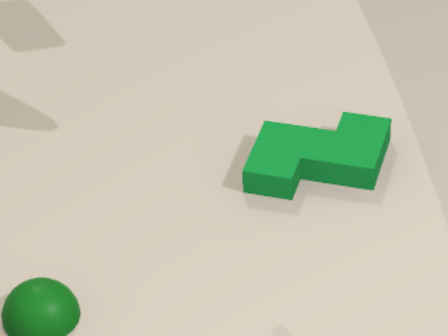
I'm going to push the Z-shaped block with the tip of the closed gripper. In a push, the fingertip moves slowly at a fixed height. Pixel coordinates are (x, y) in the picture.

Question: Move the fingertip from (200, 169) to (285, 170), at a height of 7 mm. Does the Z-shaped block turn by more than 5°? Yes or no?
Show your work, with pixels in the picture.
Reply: In the picture, it goes mostly right.
The center of mass is at (318, 154).
The push's line passes below the center of mass.
Pushing right, below the center of mass, turns it counterclockwise.
Answer: Yes
